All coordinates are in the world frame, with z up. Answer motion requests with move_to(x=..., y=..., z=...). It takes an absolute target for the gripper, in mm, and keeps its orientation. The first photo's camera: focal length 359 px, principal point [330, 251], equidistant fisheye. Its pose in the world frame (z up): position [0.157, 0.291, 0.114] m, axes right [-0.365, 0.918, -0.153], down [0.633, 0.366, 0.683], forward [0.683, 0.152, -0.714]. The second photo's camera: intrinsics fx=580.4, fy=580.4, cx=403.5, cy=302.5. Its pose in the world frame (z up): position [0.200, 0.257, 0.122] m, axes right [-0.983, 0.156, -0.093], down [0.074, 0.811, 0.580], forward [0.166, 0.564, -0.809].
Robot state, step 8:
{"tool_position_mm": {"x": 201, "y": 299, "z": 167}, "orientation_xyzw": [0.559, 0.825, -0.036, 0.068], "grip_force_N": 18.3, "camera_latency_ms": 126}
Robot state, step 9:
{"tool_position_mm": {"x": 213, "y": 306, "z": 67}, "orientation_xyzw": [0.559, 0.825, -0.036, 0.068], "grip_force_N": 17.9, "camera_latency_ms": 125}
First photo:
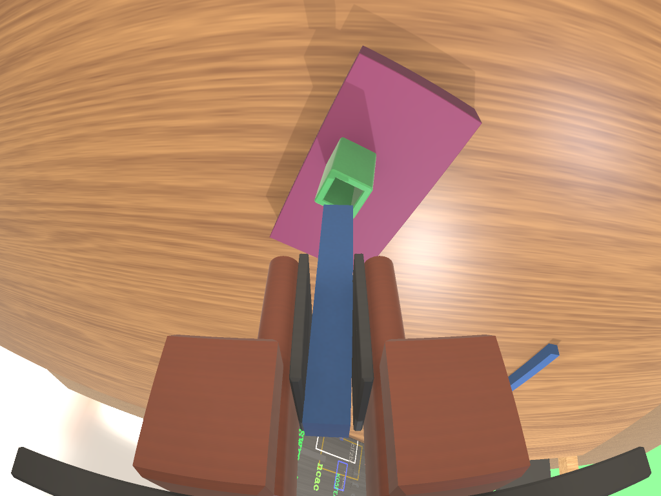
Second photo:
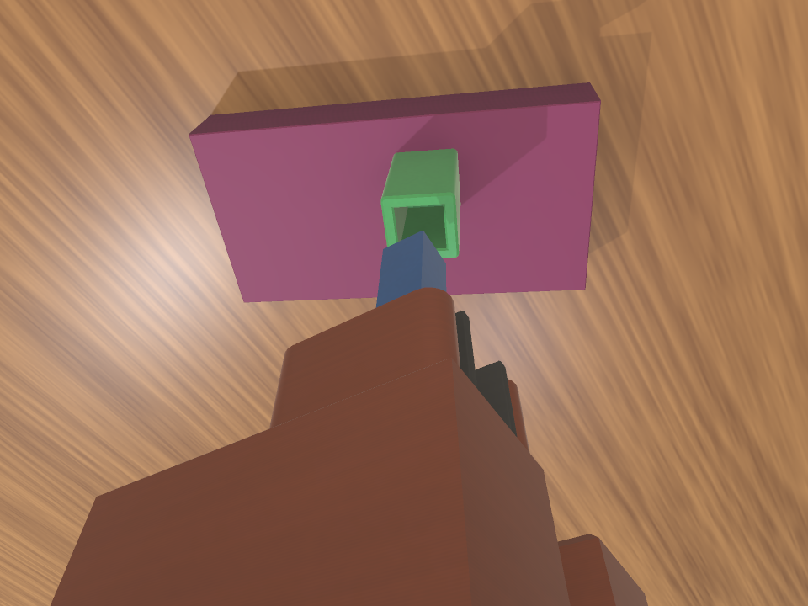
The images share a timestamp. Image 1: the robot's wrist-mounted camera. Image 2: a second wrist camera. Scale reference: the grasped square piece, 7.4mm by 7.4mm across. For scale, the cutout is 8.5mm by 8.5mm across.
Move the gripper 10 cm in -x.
move_to(x=113, y=306, z=67)

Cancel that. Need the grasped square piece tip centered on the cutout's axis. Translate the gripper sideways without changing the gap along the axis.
move_to(x=213, y=306, z=67)

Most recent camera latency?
125 ms

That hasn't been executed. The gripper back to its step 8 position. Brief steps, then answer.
Now at {"x": 213, "y": 306, "z": 67}
Move by {"x": -12, "y": -7, "z": 100}
x: 213 - 12 = 201
y: 306 - 7 = 299
z: 67 + 100 = 167
=> move_to(x=201, y=299, z=167)
